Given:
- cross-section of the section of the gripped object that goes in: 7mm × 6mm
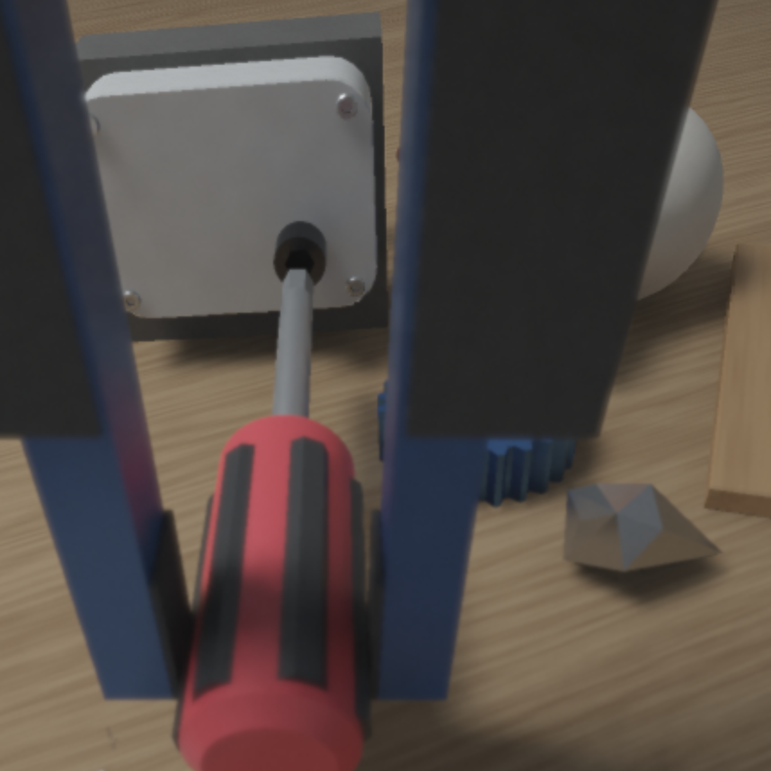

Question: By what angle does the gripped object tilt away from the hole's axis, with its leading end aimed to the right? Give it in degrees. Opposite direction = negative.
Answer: -1

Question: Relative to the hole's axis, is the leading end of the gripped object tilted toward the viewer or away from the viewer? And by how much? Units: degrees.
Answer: 2° toward

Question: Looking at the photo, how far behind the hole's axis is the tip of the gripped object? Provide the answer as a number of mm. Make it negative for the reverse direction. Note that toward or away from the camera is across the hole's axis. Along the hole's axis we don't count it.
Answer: 0.0

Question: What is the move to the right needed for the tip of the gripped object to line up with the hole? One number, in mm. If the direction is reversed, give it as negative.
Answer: -0.1

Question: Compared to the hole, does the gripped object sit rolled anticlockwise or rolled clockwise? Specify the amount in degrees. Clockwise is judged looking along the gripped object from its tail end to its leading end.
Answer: 4° clockwise

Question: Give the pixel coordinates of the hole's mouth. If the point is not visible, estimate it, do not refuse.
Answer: [299, 263]

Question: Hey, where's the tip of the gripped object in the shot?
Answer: [298, 281]

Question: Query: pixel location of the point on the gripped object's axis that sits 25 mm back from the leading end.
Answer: [295, 337]

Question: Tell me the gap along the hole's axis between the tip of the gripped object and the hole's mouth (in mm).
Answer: 9.7

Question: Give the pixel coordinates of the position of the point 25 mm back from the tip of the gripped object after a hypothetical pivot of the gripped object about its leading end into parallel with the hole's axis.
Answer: [293, 333]

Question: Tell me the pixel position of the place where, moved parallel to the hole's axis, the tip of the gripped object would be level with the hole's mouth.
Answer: [300, 263]
